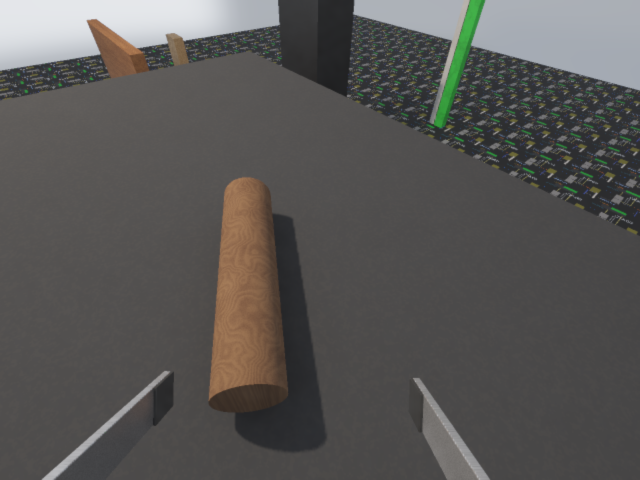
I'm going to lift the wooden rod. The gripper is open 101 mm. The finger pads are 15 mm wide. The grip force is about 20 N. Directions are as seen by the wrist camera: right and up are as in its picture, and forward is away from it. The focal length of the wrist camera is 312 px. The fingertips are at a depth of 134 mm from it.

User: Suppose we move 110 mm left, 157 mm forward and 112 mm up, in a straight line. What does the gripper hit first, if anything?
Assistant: The wooden rod

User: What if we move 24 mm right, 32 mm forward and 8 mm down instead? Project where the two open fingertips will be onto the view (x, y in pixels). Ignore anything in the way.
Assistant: [248, 374] and [437, 379]

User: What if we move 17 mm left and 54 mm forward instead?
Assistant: [188, 346] and [356, 350]

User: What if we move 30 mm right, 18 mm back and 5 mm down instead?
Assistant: [230, 423] and [501, 430]

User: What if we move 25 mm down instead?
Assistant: [173, 446] and [409, 452]
